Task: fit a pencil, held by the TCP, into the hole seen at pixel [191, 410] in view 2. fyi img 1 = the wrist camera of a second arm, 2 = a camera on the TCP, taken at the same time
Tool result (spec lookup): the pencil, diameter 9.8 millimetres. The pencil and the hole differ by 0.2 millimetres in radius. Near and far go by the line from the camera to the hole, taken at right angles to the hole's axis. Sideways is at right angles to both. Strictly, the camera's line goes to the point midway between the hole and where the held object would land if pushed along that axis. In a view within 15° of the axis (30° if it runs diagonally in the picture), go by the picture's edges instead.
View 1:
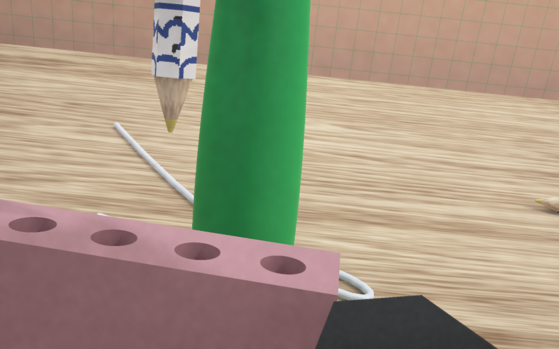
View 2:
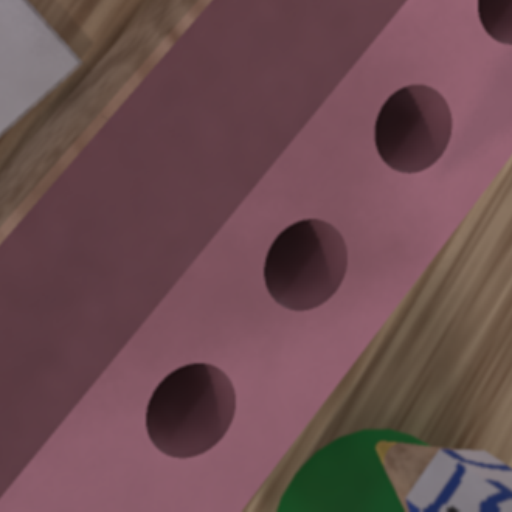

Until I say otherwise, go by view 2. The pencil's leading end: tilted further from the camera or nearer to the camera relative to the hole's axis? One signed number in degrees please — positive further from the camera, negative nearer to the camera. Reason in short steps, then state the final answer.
Leading end at [380, 446]
10 mm back along its center line: [438, 489]
If it were straight, that would be at [435, 490]
The difference has a component of 1.8 px further from the camera
At about 9.2 px/mm, that's 1.8 / 9.2 = 0.2 mm
Its back end leans asin(0.2 / 10) = 1° that way, so its leading end points nearer to the camera
Answer: -1
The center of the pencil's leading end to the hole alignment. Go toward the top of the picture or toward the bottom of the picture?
Down
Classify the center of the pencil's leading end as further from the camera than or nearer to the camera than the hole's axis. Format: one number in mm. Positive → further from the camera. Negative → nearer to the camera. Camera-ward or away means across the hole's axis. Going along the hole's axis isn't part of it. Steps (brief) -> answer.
View 2: leading end at [380, 446], hole at [191, 410]
View 1: leading end at [170, 132], hole at [197, 250]
Let g be the gap along the axis, d the offset away from view 2's camera, and s the offset downward in view 2
s ≈ -9.4 mm
In view 2 it looks 15.2 mm out along the axis: 0.51 g + 0.86 d + 0.05 s = 15.2
In view 1 it looks 25.3 mm out along the axis: 0.93 g + 0.37 d - 0.09 s = 25.3
Solving: g = 24.9 mm, d = 3.4 mm
Answer: 3.4
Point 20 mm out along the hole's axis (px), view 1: [205, 163]
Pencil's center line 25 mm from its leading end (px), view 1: [176, 14]
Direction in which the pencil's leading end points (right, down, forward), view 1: [-0.09, 0.97, 0.22]
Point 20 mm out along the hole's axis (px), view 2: [269, 488]
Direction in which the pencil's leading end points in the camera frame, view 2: [-0.51, -0.06, 0.86]
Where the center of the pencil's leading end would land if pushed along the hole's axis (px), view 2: [270, 357]
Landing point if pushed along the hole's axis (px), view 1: [162, 238]
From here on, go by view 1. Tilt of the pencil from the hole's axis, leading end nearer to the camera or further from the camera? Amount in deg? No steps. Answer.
Nearer, 2°
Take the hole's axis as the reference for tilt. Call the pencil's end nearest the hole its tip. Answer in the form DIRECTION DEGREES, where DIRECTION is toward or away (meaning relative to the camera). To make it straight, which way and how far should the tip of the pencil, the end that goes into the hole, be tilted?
away 2
